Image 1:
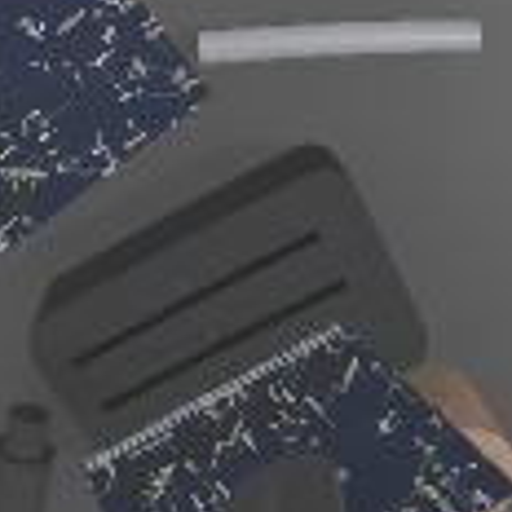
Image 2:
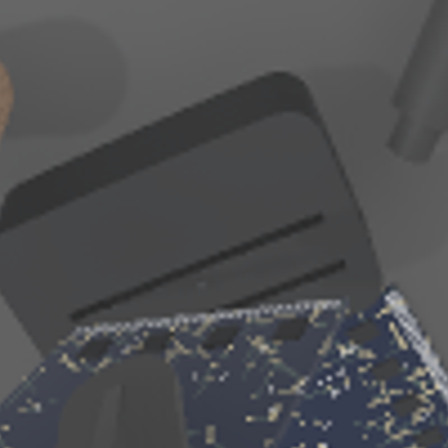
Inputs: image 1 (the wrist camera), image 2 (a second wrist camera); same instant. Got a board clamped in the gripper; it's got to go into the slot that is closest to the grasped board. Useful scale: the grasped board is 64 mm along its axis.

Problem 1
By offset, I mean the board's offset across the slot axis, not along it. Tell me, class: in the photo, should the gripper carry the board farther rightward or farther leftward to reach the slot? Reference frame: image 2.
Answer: It should carry it farther leftward.

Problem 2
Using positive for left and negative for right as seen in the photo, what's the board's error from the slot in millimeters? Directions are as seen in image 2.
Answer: -2 mm

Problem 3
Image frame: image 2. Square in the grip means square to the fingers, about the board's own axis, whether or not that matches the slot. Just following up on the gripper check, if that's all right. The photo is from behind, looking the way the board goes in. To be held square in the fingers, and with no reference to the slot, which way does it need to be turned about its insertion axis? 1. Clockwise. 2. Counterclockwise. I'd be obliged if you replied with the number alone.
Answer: 2

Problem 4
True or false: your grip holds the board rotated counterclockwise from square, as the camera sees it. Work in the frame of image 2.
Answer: False

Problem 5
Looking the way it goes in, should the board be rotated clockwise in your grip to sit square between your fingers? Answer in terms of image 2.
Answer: No

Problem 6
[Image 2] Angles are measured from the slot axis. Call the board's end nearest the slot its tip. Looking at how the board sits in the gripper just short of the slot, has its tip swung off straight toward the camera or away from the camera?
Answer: Its tip has swung 5° away from the camera.

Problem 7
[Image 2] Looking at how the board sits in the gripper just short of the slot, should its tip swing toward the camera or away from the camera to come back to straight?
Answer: Its tip should swing 5° toward the camera.

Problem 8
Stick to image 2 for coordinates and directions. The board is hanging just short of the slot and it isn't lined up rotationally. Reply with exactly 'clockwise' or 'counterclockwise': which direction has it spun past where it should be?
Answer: clockwise

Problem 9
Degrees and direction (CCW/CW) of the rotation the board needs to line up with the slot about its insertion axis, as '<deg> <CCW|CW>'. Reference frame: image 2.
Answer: 8 CCW

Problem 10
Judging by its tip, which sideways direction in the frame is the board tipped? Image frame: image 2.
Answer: Right

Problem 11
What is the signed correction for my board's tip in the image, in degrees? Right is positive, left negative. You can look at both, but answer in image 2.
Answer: -20°
